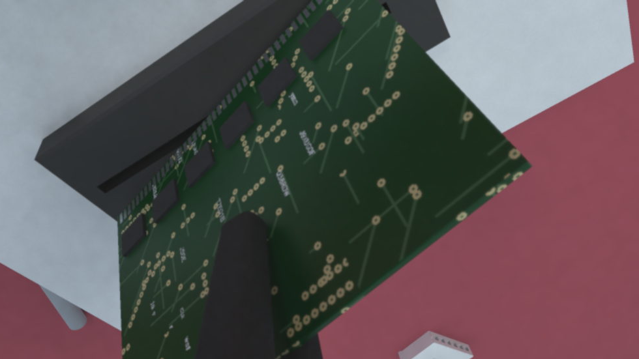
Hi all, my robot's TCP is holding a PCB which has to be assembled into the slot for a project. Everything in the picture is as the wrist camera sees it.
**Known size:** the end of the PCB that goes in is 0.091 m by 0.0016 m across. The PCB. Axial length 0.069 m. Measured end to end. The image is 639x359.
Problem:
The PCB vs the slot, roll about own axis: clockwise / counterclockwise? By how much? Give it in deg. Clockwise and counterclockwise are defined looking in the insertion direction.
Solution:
14° counterclockwise
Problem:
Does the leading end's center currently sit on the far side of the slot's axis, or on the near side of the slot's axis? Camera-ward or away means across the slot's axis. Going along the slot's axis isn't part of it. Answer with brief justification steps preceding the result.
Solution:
Leading end at [218, 107], slot at [233, 106]
Gap along the axis ≈ 2.7 mm
Pushed straight in, it lands at [218, 102]
Its miss has a component of 4.6 px to the near side
Scale that way ≈ 3.34 px/mm
Offset = 4.6 / 3.34 = 1.4 mm
Answer: near side
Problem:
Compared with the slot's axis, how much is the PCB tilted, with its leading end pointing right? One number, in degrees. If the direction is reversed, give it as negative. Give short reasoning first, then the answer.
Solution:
Leading end at [218, 107]
50 mm back along its center line: [263, 257]
If it were straight, that would be at [226, 252]
The difference has a component of 36.8 px right
At about 5.5 px/mm, that's 36.8 / 5.5 = 6.7 mm
Its back end leans asin(6.7 / 50) = 8° that way, so its leading end points left
Answer: -8
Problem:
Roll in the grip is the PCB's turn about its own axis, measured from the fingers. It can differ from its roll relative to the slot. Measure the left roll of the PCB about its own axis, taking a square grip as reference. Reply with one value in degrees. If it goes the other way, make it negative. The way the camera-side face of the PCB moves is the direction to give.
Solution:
+11
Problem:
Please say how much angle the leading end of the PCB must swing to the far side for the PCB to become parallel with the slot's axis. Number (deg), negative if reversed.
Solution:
+4
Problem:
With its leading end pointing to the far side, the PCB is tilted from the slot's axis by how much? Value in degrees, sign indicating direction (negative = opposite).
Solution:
-4
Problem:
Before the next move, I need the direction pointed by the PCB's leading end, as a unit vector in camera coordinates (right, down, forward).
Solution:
[-0.29, -0.67, 0.68]
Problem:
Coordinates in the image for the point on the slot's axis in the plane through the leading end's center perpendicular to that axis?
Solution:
[233, 111]
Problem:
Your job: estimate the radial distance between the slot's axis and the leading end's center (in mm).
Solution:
4.0
